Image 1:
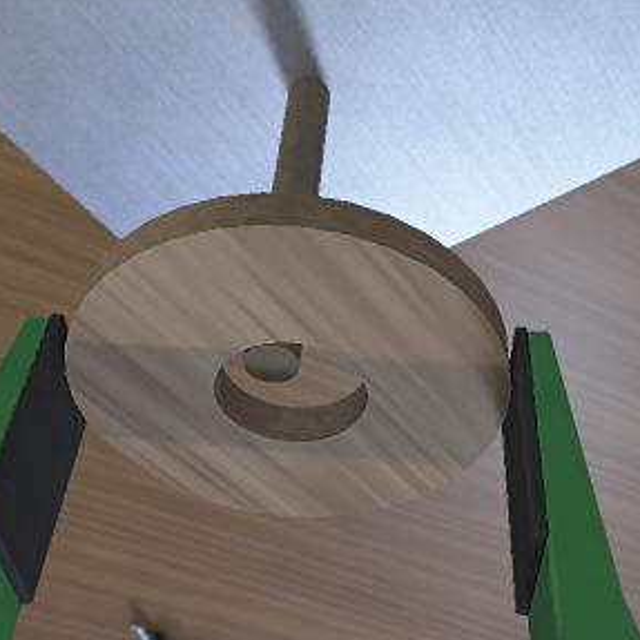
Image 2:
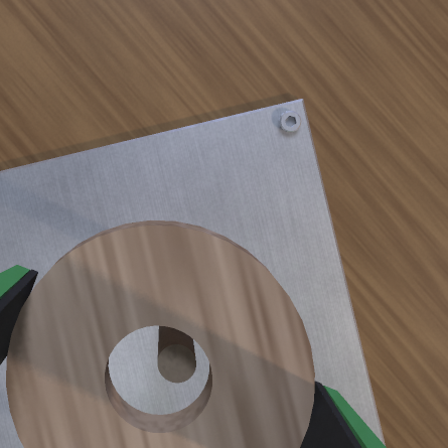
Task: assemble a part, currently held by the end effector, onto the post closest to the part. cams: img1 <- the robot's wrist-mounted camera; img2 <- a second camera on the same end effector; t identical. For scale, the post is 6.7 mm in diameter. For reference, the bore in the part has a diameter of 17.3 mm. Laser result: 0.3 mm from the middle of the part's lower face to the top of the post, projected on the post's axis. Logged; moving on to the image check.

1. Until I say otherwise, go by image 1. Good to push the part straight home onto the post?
Yes. It's lined up and straight, so push it straight on.
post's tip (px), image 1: (271, 364)
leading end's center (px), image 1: (294, 360)
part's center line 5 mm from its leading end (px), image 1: (291, 393)
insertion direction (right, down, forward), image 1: [0.01, -0.72, 0.69]
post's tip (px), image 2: (176, 363)
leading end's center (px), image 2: (158, 364)
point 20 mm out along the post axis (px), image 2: (180, 433)
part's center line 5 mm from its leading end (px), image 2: (158, 378)
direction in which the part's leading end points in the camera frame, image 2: [0.04, -0.01, 1.00]
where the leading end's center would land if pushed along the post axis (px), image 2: (158, 363)
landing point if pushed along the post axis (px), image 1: (295, 358)

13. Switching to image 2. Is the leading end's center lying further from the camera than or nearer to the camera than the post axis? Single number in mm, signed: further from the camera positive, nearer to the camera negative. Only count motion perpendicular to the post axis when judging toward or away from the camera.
0

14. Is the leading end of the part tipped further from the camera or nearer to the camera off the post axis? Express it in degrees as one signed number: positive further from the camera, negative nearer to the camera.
0

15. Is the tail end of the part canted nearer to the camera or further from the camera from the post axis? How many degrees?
0°
